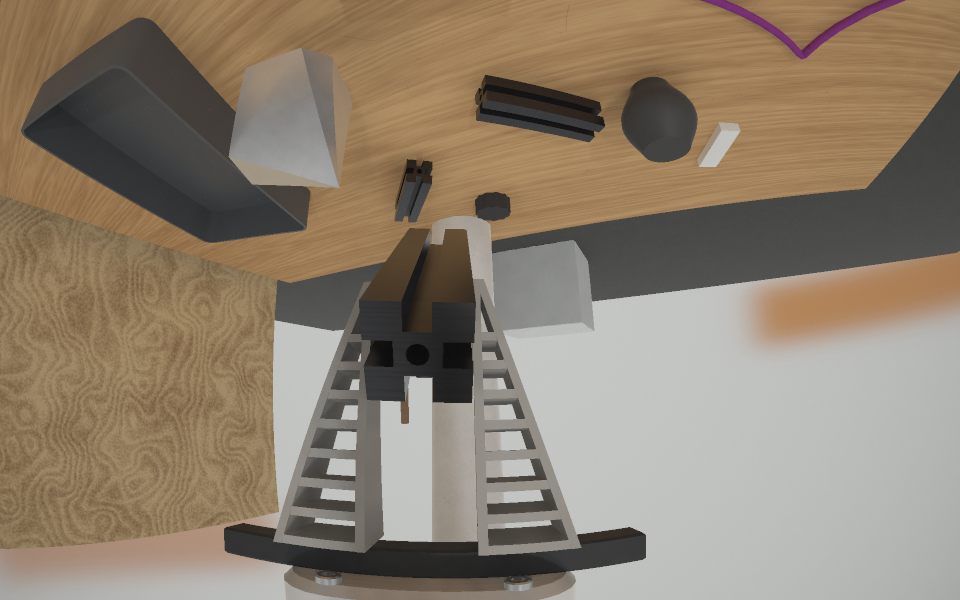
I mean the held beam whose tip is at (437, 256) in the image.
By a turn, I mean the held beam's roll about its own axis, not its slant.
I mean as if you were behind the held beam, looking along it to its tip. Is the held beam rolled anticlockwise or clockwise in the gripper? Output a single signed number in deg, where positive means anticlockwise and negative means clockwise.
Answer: -2.9

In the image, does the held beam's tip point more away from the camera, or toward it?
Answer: away
